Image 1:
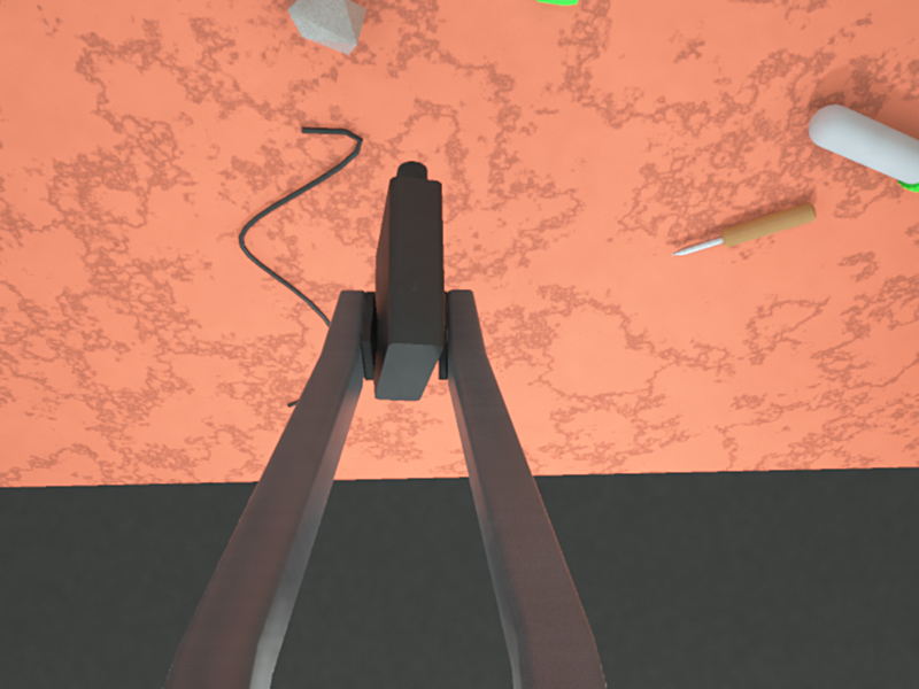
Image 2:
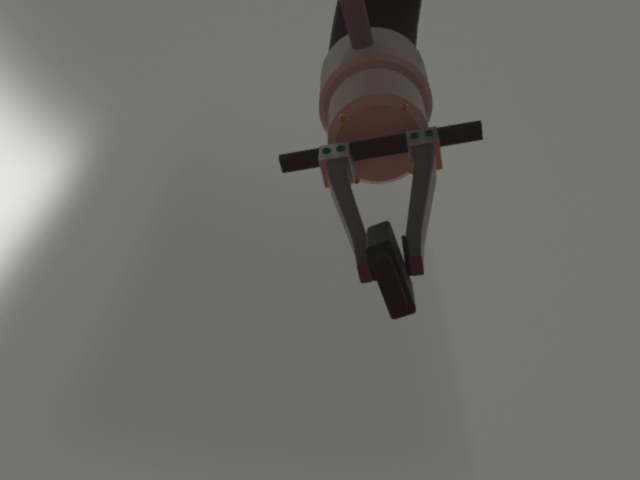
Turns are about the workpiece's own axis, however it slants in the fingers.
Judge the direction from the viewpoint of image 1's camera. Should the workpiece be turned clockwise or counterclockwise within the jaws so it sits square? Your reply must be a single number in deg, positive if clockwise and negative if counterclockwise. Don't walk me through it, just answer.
-11
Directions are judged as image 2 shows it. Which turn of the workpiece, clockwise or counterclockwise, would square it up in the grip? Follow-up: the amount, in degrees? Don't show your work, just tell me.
11 deg clockwise
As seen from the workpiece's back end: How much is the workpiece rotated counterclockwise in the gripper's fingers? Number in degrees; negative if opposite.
-11
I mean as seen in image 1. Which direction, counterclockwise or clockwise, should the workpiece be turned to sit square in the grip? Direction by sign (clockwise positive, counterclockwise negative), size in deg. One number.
-11
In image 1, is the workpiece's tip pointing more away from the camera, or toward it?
away
